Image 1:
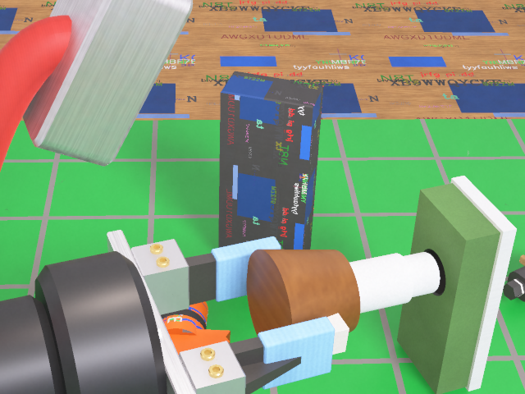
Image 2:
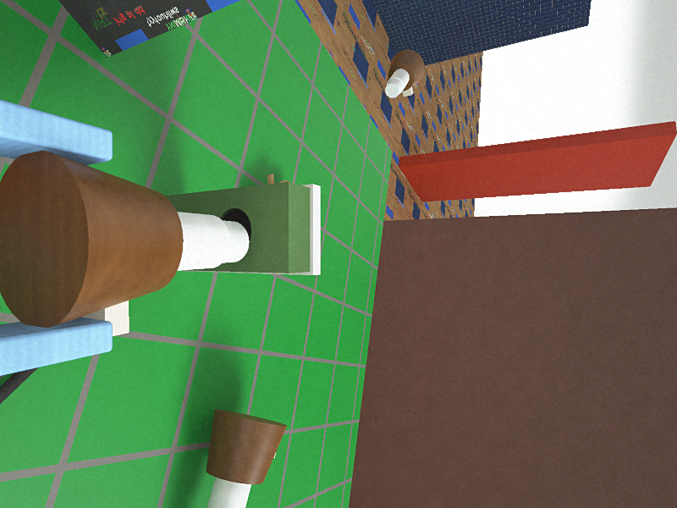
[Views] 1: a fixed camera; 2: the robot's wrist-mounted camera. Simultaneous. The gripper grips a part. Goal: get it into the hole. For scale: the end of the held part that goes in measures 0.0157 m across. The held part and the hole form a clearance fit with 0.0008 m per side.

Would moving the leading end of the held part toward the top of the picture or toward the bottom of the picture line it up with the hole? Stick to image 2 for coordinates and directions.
Up
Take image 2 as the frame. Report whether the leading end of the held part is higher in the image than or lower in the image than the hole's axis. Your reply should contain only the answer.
Lower
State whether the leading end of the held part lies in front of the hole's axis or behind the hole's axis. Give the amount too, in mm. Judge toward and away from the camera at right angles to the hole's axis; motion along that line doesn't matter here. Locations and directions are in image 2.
In front, 5.3 mm
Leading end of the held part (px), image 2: (233, 241)
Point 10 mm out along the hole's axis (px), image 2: (214, 229)
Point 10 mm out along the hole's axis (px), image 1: (410, 277)
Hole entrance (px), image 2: (233, 231)
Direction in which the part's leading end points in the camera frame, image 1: [0.92, -0.15, 0.37]
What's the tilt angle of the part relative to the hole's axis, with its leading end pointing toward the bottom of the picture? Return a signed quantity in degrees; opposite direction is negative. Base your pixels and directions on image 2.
-1
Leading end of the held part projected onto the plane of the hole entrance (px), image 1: (440, 269)
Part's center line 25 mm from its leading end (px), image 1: (371, 284)
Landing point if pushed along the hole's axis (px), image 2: (243, 242)
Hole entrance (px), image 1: (433, 272)
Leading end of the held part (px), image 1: (429, 272)
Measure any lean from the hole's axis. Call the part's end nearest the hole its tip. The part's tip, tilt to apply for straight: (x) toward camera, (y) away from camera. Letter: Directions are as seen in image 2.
x
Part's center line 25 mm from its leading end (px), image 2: (181, 241)
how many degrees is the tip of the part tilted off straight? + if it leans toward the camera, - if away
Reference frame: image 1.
-3°
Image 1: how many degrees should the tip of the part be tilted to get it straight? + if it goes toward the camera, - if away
+3°
